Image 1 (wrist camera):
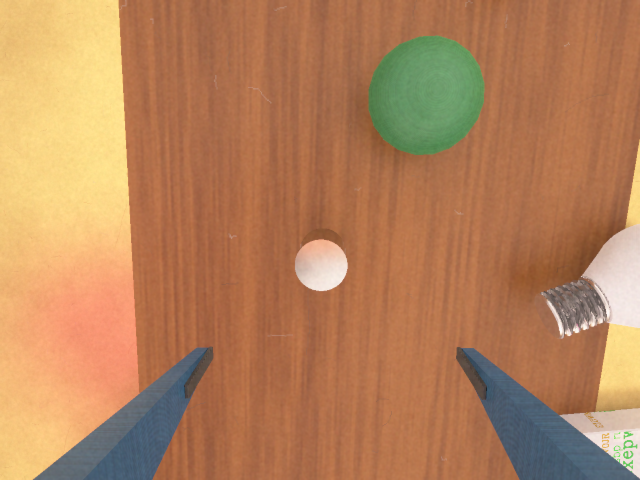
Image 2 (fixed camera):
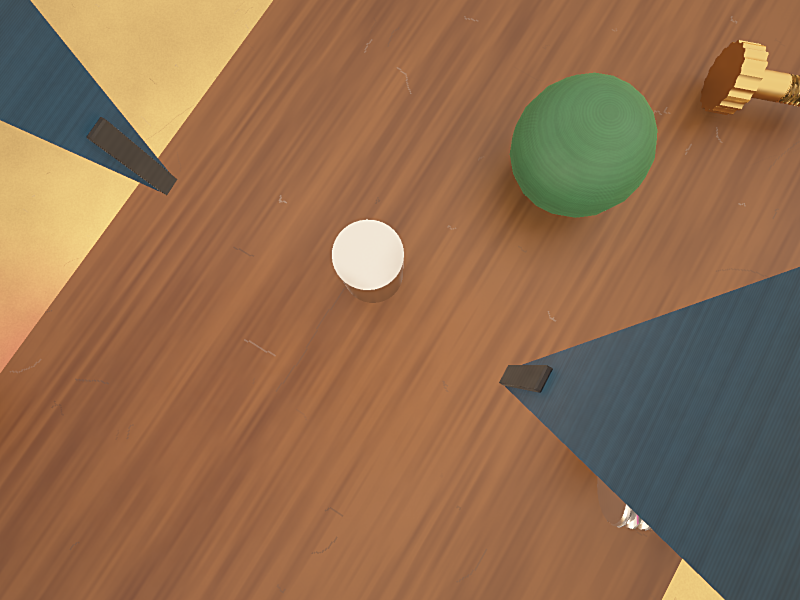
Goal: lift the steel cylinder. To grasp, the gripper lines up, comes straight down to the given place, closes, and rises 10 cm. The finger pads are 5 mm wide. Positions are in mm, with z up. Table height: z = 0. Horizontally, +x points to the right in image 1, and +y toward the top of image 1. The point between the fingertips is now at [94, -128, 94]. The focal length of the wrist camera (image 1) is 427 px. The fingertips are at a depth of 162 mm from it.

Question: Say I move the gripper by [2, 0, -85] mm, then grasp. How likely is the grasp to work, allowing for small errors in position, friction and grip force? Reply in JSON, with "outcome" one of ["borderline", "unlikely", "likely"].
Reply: {"outcome": "unlikely"}
